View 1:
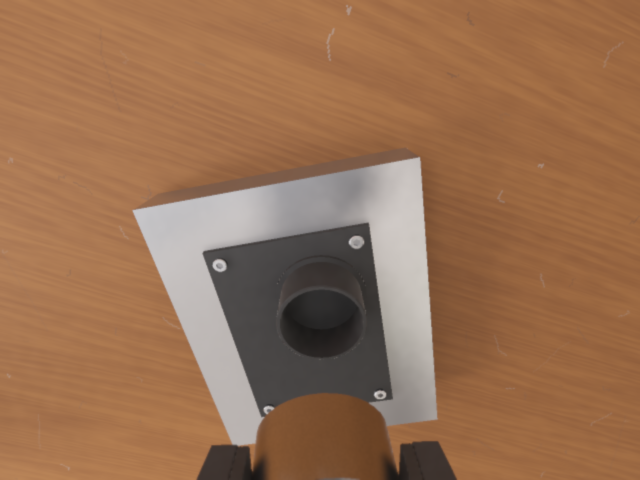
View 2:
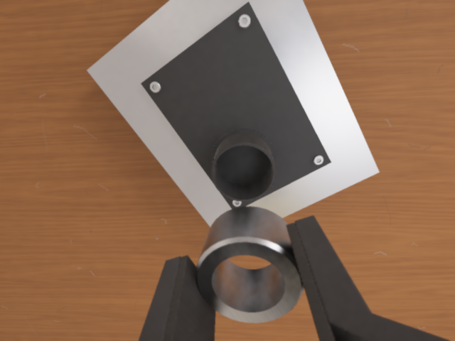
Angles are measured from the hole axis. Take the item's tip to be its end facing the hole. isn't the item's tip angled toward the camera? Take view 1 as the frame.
yes
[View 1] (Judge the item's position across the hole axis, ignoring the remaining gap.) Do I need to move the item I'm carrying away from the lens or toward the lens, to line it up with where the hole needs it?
I need to move it away from the lens.
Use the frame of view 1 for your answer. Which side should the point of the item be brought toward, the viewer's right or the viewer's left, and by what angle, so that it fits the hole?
The viewer's right, 3°
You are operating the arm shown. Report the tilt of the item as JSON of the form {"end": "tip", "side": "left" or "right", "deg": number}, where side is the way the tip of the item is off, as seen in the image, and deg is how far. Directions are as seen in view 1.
{"end": "tip", "side": "left", "deg": 3}
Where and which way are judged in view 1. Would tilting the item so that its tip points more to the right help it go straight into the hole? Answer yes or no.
yes
